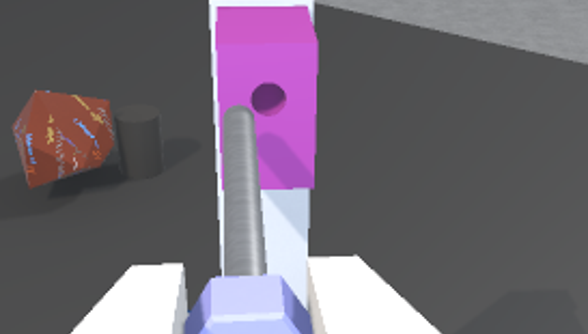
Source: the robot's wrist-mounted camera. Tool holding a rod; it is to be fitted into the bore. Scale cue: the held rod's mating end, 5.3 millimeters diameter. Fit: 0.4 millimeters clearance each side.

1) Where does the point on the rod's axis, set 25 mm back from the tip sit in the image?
(241, 186)
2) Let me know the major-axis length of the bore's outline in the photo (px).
35
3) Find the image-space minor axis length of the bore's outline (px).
33
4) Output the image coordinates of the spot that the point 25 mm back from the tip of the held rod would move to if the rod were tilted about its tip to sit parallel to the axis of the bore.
(241, 186)
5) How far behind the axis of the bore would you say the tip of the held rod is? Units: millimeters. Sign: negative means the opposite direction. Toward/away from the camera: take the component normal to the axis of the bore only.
1
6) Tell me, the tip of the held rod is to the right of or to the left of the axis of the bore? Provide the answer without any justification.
Left
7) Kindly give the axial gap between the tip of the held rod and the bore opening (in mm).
4
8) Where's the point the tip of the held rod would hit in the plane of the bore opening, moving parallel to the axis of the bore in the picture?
(238, 108)
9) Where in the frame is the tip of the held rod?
(238, 118)
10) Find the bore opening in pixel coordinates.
(268, 99)
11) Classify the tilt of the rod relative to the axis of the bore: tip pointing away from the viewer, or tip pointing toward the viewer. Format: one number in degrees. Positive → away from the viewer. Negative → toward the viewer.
0
